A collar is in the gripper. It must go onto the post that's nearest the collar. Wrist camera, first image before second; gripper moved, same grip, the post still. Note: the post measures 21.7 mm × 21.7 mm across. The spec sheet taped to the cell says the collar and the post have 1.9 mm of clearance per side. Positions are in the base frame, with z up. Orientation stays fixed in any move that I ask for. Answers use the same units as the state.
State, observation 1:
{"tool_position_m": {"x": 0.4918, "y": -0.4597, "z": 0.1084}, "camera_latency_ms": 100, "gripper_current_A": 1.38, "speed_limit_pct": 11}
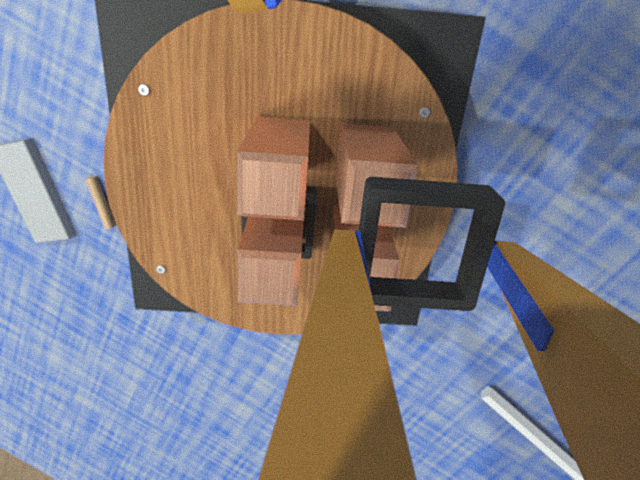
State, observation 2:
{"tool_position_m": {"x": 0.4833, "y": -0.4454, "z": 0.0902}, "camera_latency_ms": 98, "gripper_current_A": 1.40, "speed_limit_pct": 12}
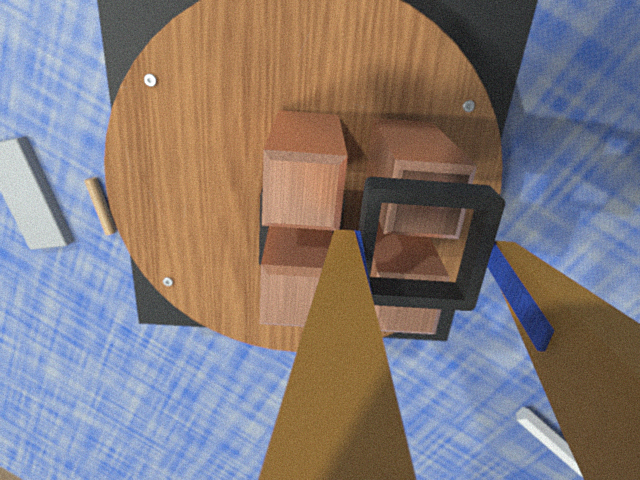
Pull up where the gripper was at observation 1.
{"x": 0.4918, "y": -0.4597, "z": 0.1084}
